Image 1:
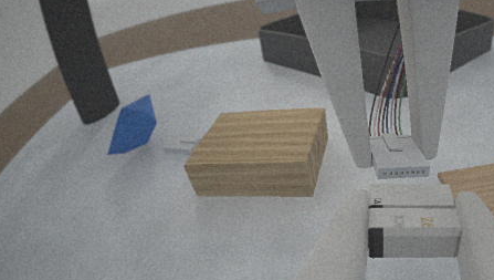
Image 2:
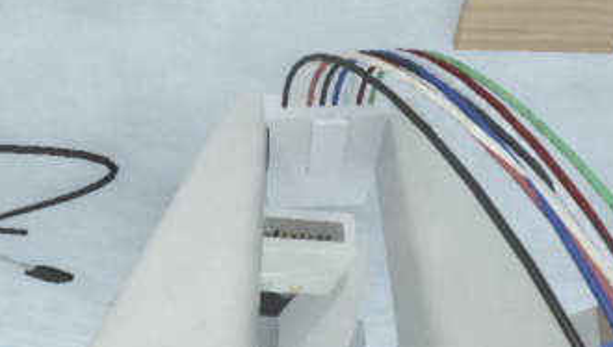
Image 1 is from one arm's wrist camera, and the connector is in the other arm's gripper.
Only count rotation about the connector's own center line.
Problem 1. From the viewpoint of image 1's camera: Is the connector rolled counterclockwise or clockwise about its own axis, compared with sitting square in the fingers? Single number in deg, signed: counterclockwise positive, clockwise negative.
-5
